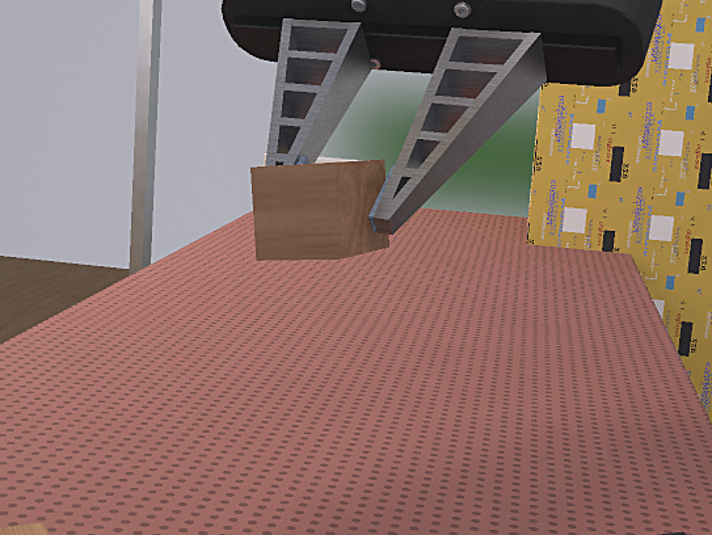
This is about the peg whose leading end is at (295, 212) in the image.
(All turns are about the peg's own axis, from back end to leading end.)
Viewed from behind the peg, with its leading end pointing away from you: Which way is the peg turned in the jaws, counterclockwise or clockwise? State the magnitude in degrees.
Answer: clockwise, 8.9°
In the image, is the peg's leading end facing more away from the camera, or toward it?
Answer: toward
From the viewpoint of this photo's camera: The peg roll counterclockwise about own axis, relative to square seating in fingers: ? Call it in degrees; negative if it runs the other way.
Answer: 8.9
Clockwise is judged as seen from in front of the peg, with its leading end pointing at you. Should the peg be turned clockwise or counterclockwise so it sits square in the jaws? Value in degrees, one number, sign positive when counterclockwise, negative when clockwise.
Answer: -8.9
